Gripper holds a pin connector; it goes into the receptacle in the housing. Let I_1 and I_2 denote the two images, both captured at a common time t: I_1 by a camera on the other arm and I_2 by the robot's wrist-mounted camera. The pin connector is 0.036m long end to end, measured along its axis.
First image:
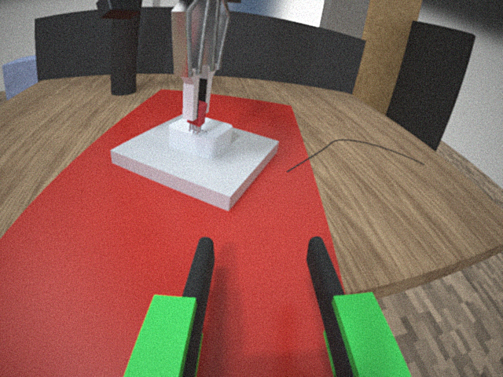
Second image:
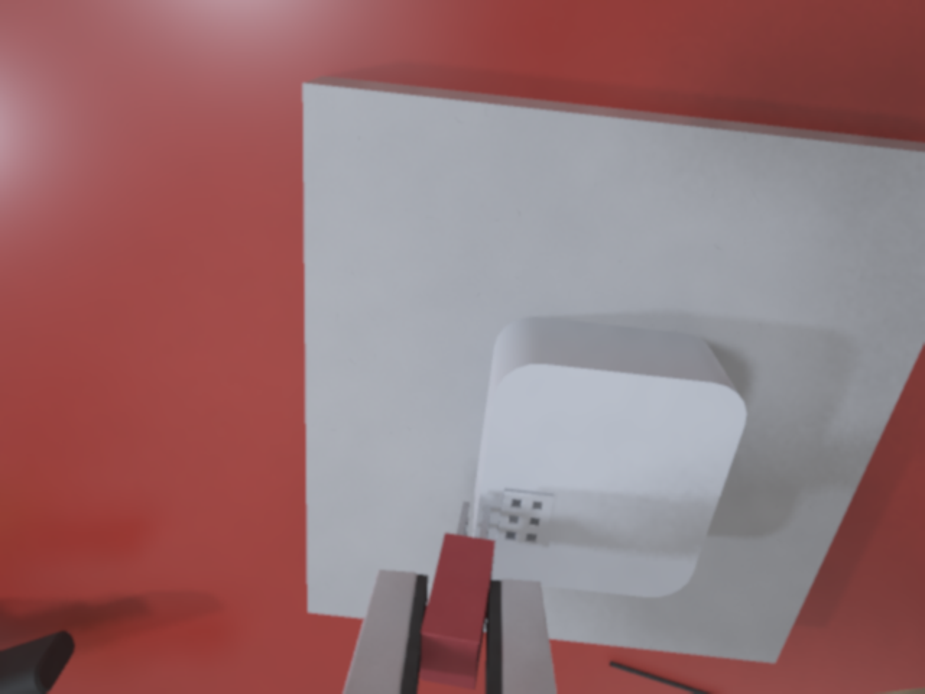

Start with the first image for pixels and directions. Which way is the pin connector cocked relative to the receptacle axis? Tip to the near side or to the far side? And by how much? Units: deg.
far side, 9°
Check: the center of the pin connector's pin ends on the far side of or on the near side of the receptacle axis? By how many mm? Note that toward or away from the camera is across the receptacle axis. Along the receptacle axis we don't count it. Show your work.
The first image: tip at (194, 131), receptacle at (201, 131)
The second image: tip at (476, 520), receptacle at (524, 521)
Let g be the gap along the axis, d the offset away from the first image's camera, and s the offset to the right in the first image
s ≈ -7.2 mm
In the first image it looks -1.1 mm out along the axis: 0.92 g + 0.39 d + 0.01 s = -1.1
In the second image it looks -11.4 mm across the axis (right is positive): 0.93 d + 0.36 s = -11.4
Solving: g = 2.9 mm, d = -9.5 mm
Answer: near side, 9.5 mm
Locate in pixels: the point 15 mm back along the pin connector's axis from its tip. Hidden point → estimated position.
(196, 120)
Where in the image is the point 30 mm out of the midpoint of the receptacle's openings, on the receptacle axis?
(202, 106)
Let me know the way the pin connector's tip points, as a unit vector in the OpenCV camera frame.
[-0.22, 0.71, 0.67]
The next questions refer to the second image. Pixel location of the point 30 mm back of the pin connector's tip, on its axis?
(454, 633)
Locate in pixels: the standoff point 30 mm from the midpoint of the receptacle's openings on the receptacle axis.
(529, 622)
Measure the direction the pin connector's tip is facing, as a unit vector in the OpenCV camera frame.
[0.16, -0.55, 0.82]
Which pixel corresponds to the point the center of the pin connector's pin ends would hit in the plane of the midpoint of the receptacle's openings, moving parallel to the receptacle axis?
(476, 512)
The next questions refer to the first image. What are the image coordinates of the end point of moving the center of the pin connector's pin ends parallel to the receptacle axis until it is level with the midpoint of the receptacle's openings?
(194, 134)
